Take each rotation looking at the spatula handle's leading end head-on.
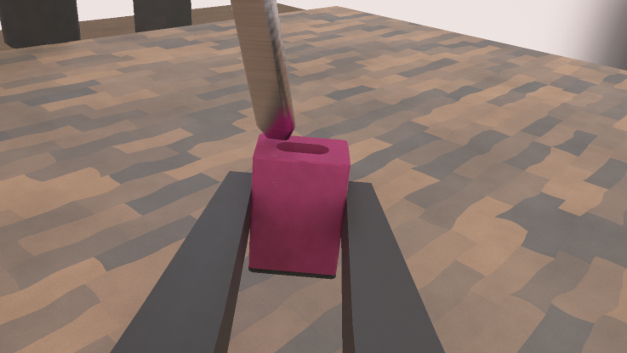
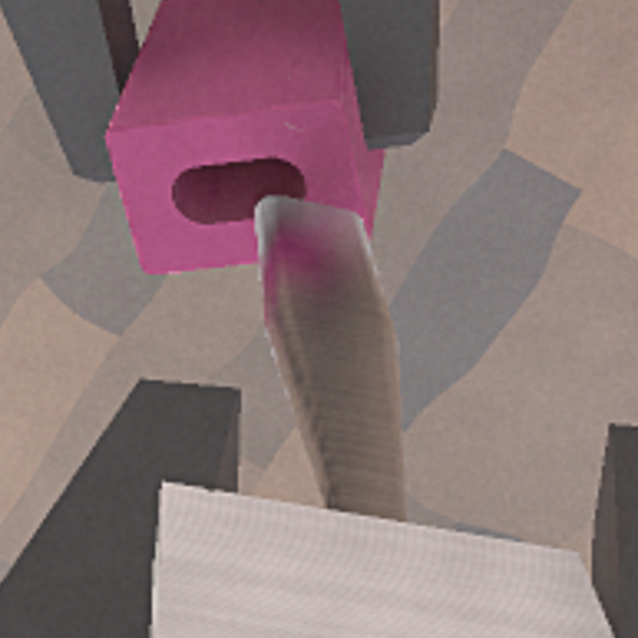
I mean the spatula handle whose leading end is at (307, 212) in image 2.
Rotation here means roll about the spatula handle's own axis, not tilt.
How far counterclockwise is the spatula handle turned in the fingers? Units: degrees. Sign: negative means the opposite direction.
8
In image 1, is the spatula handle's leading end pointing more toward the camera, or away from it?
Away
